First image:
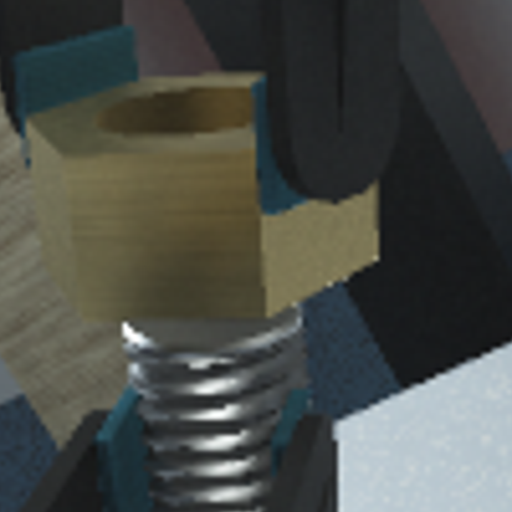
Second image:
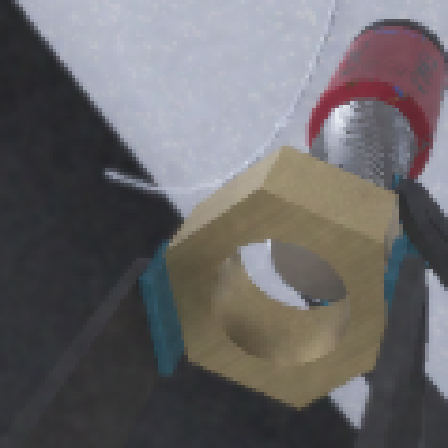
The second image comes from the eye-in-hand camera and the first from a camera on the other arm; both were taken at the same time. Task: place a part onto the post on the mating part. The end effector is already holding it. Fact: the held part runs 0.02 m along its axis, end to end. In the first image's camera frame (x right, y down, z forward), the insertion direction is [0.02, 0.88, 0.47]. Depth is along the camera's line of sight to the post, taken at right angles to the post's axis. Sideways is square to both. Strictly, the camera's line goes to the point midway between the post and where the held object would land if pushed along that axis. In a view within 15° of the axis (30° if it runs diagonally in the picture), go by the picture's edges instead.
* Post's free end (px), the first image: [212, 312]
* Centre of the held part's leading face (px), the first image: [206, 263]
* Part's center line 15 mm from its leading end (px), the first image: [196, 151]
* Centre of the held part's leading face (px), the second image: [302, 251]
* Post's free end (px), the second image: [324, 252]
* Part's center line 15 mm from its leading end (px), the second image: [286, 289]
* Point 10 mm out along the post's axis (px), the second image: [315, 276]
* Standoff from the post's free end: 5 mm
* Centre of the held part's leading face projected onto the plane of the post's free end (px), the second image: [307, 239]
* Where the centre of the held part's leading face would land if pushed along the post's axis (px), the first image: [210, 300]

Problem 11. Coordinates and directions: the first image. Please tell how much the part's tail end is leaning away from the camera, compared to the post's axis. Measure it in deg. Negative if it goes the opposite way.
0

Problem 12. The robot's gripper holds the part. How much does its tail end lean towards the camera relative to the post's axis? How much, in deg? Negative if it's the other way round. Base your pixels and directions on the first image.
0

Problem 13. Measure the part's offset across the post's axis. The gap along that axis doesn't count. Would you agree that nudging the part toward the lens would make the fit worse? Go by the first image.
No

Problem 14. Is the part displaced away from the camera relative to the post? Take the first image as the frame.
Yes
